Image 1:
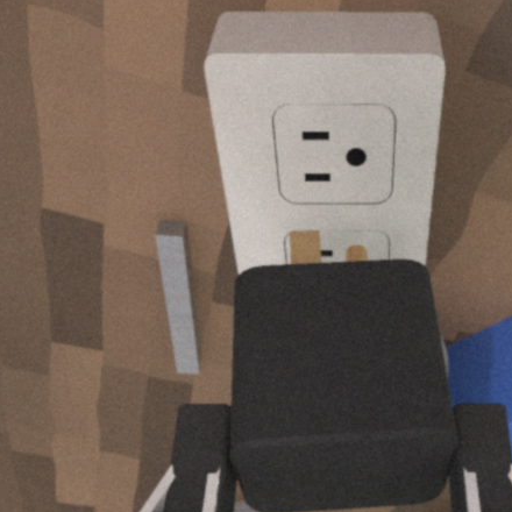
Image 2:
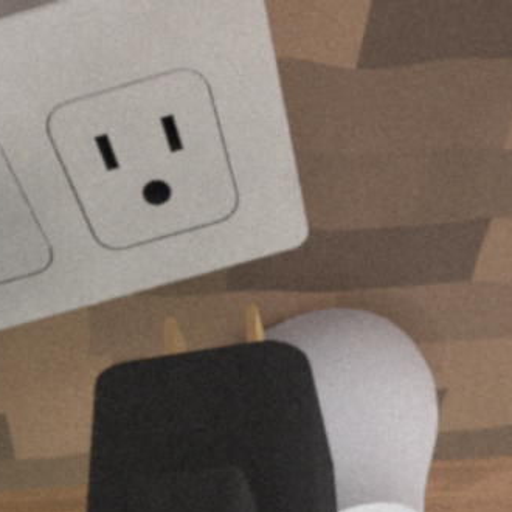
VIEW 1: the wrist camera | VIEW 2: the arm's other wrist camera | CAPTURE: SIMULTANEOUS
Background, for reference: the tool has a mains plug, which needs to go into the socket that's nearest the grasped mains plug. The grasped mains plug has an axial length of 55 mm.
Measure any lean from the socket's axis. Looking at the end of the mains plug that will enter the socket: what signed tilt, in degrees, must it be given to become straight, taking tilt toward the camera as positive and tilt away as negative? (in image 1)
-8°
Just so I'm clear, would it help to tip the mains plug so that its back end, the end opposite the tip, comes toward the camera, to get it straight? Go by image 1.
Yes
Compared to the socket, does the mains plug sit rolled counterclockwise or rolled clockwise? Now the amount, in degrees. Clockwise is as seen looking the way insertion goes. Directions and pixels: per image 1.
0 deg
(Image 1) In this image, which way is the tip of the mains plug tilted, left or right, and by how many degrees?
Left, 4 degrees
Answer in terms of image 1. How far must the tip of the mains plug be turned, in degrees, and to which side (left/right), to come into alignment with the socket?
4 degrees, right
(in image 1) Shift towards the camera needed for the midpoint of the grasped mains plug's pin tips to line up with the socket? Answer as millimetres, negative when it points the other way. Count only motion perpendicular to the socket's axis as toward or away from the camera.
-7.6
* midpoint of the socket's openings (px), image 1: (335,157)
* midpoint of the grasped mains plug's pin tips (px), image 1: (329,251)
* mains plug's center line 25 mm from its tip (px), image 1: (336,343)
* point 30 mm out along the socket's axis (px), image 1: (333,222)
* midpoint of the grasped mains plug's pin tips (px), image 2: (222,344)
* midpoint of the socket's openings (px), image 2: (147,166)
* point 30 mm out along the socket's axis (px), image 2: (163,270)
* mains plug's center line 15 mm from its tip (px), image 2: (223,421)
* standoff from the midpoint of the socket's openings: 51.4 mm
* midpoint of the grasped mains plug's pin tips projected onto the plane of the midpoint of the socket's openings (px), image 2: (185,154)
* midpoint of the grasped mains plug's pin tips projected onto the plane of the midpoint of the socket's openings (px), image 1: (333,131)
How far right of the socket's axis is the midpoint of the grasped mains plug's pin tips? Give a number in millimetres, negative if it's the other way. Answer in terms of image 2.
7.5
